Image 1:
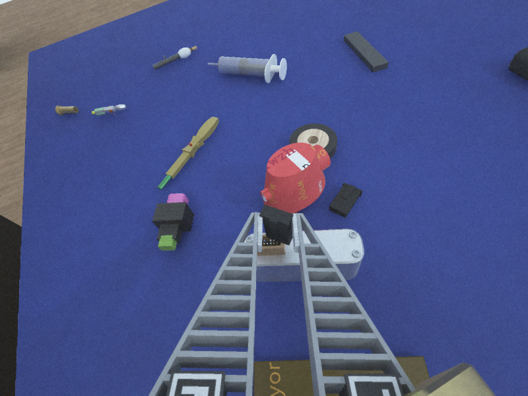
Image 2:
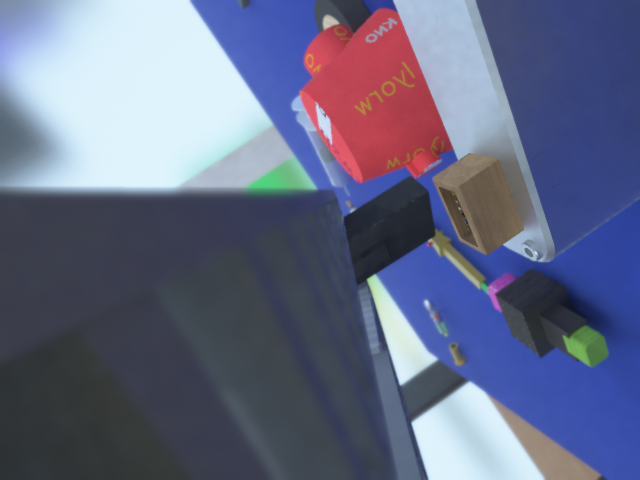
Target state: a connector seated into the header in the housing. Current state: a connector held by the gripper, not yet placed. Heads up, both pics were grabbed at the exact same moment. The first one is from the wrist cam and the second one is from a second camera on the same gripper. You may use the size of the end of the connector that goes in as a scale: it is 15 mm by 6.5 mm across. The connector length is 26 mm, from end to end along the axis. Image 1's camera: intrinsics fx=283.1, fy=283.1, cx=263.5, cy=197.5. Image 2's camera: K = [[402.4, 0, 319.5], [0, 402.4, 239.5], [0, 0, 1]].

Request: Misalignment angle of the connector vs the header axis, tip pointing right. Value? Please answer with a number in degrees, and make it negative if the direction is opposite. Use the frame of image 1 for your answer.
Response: -1.9
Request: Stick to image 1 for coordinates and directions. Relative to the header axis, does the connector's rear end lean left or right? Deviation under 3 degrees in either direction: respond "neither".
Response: neither
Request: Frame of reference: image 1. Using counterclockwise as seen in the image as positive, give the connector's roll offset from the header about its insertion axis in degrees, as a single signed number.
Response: -23.8
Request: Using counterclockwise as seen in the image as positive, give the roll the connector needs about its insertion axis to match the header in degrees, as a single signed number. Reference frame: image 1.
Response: 23.8
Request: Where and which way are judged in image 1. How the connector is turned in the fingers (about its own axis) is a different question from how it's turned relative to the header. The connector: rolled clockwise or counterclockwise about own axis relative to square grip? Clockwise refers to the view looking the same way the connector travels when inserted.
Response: clockwise
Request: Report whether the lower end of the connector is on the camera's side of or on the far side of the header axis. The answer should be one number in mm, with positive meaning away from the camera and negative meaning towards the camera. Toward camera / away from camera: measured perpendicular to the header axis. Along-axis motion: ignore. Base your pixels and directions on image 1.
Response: -2.6
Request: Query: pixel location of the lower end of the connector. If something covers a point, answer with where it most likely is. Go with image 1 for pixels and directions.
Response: [279, 236]
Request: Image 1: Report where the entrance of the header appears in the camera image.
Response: [268, 240]
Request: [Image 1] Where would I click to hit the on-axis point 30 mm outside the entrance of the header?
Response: [261, 216]
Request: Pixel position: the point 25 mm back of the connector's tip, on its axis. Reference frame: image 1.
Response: [276, 215]
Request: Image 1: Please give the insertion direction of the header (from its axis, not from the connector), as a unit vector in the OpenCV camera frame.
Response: [0.15, 0.56, 0.82]
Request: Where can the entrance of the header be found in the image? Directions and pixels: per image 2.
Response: [458, 217]
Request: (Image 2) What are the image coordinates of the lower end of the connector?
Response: [424, 206]
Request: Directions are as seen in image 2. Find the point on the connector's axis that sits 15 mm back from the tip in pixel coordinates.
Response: [365, 243]
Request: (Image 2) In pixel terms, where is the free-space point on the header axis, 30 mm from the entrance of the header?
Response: [347, 292]
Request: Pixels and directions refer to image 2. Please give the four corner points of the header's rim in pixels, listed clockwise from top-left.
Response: [437, 186], [455, 192], [478, 247], [461, 238]
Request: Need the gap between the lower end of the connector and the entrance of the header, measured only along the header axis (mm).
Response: 6.4 mm
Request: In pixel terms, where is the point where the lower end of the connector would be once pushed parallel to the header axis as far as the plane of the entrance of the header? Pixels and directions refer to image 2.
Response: [448, 190]
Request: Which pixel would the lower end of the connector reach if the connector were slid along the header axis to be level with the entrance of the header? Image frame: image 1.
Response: [280, 241]
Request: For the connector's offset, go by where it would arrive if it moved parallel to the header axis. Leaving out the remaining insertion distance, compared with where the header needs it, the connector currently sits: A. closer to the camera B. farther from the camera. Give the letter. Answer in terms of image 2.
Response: A
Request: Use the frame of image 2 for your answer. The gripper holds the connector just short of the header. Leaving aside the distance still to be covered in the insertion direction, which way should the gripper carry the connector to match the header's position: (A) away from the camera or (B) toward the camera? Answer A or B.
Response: A
